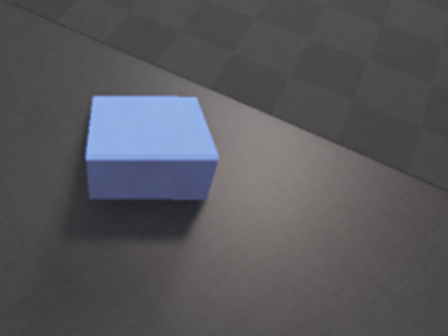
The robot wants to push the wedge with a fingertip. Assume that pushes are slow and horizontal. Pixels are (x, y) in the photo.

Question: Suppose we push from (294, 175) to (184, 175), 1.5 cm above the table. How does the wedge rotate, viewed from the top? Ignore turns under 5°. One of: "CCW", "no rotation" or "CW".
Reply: CW
